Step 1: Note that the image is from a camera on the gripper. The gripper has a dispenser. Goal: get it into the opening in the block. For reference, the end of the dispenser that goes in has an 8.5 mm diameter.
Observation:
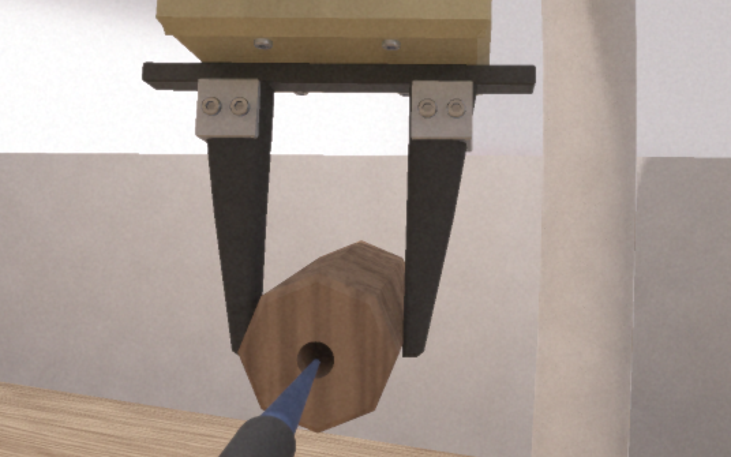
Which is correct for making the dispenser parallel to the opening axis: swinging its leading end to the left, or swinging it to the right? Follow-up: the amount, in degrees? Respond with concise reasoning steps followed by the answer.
Leading end at (316, 362)
50 mm back along its center line: (268, 439)
If it were straight, that would be at (257, 439)
The difference has a component of 10.9 px to the right
At about 5.53 px/mm, that's 10.9 / 5.53 = 2.0 mm
Its back end leans asin(2.0 / 50) = 2° that way, so its leading end points to the left
So: Right, 2°
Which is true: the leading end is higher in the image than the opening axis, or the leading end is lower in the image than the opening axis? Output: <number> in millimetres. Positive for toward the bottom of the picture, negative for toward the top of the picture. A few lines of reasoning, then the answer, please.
Leading end at (316, 362), opening at (315, 360)
Gap along the axis ≈ 4.9 mm
Pushed straight in, it lands at (320, 357)
Its miss has a component of 2.8 px toward the top of the picture
Scale that way ≈ 3.93 px/mm
Offset = 2.8 / 3.93 = 0.7 mm
So: -0.7
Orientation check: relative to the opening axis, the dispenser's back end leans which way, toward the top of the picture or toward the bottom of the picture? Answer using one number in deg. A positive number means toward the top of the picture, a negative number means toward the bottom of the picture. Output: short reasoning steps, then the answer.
Leading end at (316, 362)
50 mm back along its center line: (268, 439)
If it were straight, that would be at (257, 439)
The difference has a component of 0.4 px toward the bottom of the picture
At about 5.48 px/mm, that's 0.4 / 5.48 = 0.1 mm
Its back end leans asin(0.1 / 50) = 0° that way
So: 0
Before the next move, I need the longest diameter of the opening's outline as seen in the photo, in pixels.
37 px
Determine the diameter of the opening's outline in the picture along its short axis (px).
37 px
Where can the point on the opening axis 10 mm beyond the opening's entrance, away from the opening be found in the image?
(306, 371)
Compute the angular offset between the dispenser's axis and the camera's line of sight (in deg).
18°
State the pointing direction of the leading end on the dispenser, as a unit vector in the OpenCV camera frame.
[-0.03, -0.03, 1.00]
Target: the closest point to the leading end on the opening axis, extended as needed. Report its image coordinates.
(311, 365)
